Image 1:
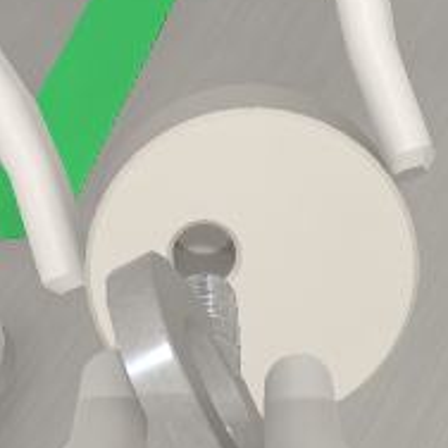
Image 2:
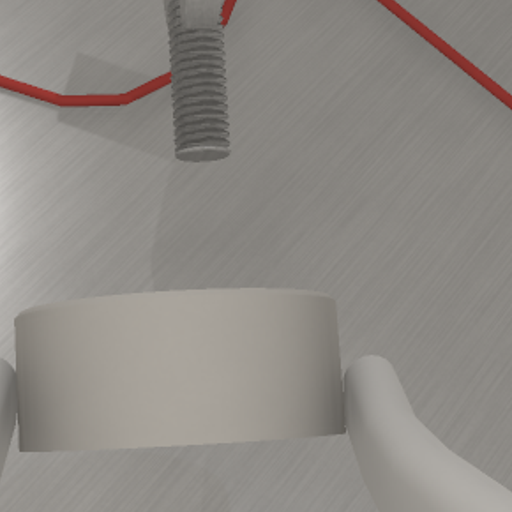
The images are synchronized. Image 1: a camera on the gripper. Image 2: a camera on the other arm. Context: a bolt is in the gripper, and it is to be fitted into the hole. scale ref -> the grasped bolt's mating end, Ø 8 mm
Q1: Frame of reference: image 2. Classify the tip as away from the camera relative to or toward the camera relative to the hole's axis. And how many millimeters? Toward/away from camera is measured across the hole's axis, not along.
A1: 0.0 mm
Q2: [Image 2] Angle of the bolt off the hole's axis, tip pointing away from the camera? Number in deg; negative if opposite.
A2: 0
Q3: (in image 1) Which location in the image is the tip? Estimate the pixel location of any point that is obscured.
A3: (204, 303)
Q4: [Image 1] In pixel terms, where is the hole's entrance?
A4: (204, 256)
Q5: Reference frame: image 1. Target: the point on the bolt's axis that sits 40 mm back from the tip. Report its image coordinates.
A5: (204, 432)
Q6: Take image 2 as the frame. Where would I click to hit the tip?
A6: (203, 156)
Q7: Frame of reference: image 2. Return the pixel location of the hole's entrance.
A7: (212, 301)
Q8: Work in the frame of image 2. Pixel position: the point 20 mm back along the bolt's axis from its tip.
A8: (195, 16)
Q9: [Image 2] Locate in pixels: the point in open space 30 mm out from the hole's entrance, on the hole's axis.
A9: (198, 86)
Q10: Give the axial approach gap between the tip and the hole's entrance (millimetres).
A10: 20.1 mm
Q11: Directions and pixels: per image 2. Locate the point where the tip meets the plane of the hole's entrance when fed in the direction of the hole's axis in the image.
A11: (211, 301)
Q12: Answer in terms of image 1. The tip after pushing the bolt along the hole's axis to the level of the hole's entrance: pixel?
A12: (204, 256)
